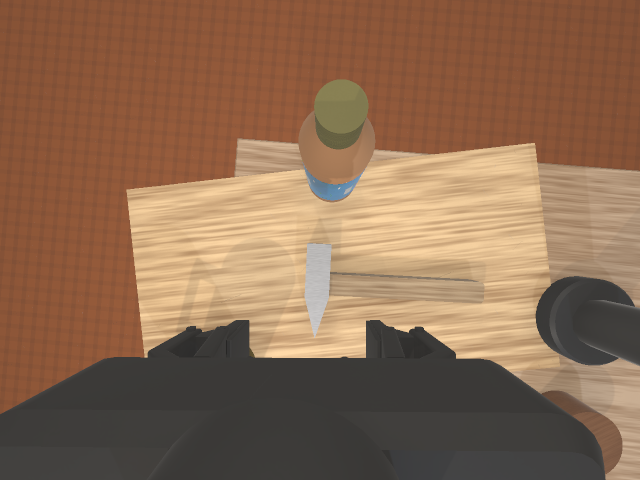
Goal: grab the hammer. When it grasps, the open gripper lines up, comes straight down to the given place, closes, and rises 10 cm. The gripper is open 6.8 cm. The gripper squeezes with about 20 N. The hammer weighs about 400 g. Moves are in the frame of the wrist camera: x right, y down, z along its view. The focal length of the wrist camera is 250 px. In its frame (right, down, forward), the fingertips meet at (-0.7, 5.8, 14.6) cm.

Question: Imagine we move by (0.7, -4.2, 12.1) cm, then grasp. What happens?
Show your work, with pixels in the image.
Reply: Open fingertips: (287, 255) and (351, 255)
Their height above the table: 1.2 cm
Way in: clear.
The fingers overlap it by 1.3 cm from their tips.
Width at the pads: 2.5 cm
Once gripped, the pads press on it head-on.
Weight: about 400 g
Center of mass: (326, 280), 2.9 cm horizontally from the middle of where it's gripped
The pads can hold that.
Answer: It's held firmly, and lifts cleanly.

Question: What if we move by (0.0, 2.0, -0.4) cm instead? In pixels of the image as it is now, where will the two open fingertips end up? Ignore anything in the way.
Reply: (247, 376) and (366, 377)

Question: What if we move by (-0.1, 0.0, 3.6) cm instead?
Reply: (262, 319) and (355, 319)

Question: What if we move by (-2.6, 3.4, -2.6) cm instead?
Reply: (180, 431) and (320, 432)

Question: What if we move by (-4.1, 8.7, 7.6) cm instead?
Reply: (227, 403) and (303, 403)
